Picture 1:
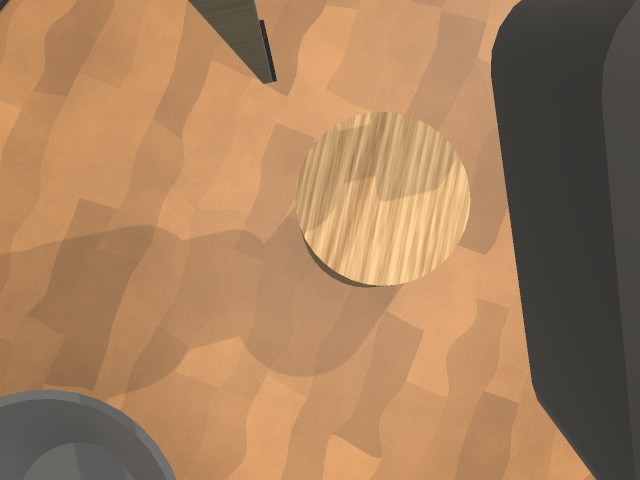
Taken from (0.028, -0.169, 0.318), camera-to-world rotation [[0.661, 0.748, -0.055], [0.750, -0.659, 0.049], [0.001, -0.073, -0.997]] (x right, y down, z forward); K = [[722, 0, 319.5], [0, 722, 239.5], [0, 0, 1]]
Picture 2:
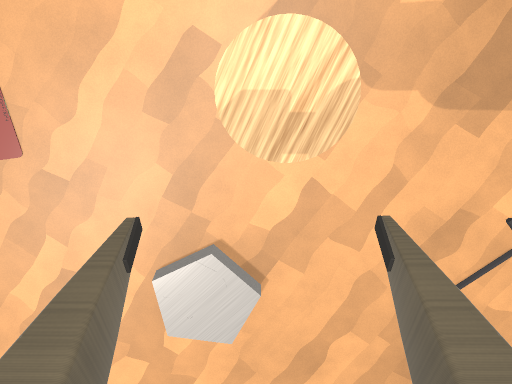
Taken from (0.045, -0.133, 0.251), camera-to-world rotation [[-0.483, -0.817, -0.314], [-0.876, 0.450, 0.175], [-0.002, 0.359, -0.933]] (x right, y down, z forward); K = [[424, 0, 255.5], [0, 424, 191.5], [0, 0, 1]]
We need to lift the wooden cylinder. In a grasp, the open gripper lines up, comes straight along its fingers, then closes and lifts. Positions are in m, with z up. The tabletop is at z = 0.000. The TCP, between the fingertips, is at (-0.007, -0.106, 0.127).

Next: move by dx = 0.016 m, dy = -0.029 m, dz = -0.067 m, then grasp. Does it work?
Yes.

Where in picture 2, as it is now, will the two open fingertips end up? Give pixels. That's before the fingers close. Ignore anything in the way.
(213, 102) and (383, 101)
